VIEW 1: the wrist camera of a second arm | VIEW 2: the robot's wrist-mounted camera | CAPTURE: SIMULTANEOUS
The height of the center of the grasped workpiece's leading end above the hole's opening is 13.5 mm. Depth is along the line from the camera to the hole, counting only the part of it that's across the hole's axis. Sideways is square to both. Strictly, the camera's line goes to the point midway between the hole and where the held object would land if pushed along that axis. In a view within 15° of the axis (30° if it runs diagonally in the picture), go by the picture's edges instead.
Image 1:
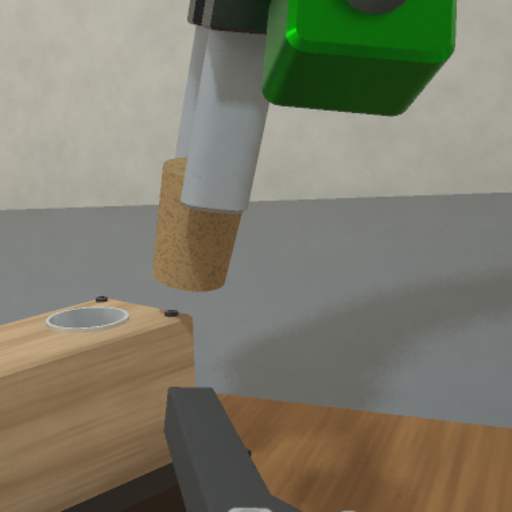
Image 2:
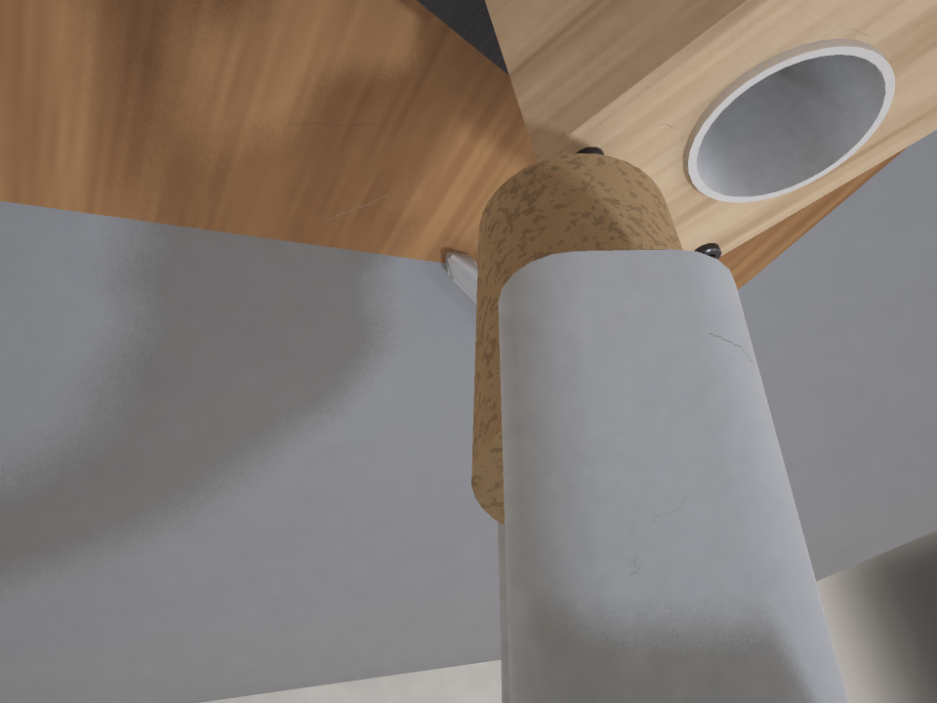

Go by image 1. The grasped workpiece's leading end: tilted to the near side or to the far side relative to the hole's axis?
Far side

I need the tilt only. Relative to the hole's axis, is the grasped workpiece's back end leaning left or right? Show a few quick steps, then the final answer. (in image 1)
Leading end at [188, 276]
20 mm back along its center line: [197, 225]
If it were straight, that would be at [186, 222]
The difference has a component of 10.0 px right
At about 2.85 px/mm, that's 10.0 / 2.85 = 3.5 mm
Its back end leans asin(3.5 / 20) = 10° that way, so its leading end points left
Final answer: Right

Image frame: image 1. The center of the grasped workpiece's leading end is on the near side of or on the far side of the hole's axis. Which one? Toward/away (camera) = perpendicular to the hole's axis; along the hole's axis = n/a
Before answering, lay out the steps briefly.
Image 1: leading end at [188, 276], hole at [86, 317]
Image 2: leading end at [572, 233], hole at [788, 132]
Let g be the gap along the axis, d the offset away from image 1's camera, and s the offset to the right in image 1
s ≈ 38.6 mm
In image 1 it looks 12.0 mm out along the axis: 0.97 g + 0.25 d - 0.02 s = 12.0
In image 2 it looks -30.2 mm across the axis (right is positive): -0.59 d - 0.8 s = -30.2
Solving: g = 13.5 mm, d = -1.2 mm
Final answer: Near side
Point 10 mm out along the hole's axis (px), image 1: [84, 292]
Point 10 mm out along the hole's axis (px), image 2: [815, 180]
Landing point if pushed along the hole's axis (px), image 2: [549, 163]
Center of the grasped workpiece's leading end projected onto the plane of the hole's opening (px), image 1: [189, 311]
